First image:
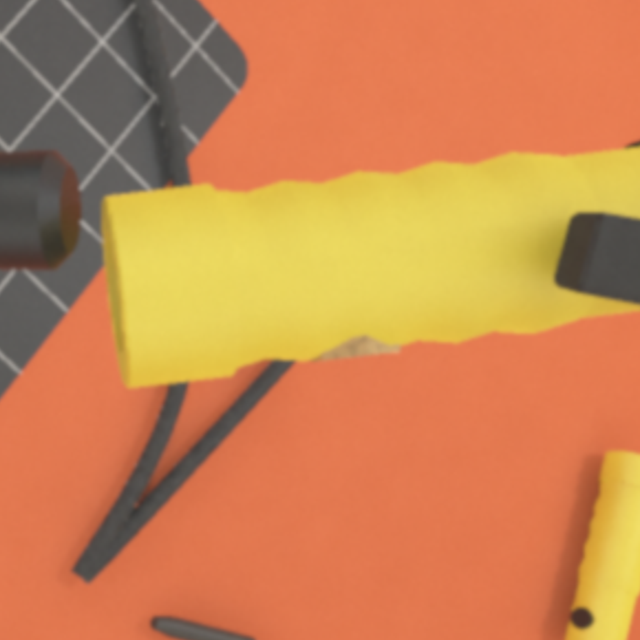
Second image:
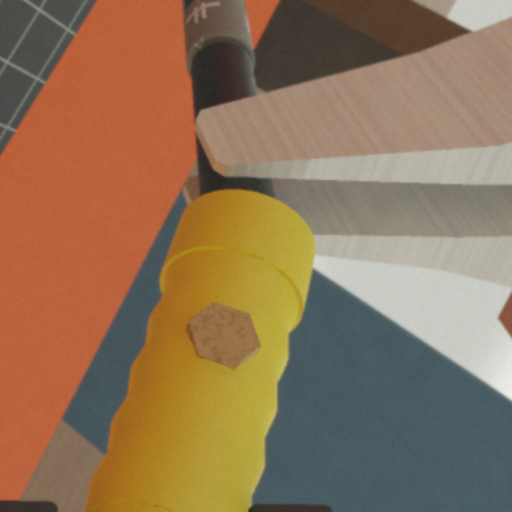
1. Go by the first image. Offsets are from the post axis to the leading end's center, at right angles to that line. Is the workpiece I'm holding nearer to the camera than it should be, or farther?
It's farther than it should be.
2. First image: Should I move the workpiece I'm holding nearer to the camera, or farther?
I should move it nearer.
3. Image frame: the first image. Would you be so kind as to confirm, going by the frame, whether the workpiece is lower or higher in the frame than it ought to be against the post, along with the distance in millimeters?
Lower, 10 mm
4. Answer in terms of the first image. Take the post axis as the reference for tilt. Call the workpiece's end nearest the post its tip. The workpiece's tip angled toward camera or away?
toward
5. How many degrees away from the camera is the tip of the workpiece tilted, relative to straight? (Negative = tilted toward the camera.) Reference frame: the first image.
-16°
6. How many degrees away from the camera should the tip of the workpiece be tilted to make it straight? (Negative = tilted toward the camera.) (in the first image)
16°
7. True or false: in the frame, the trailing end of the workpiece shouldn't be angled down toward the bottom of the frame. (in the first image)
False
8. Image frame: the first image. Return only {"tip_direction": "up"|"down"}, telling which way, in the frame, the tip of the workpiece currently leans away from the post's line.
{"tip_direction": "down"}
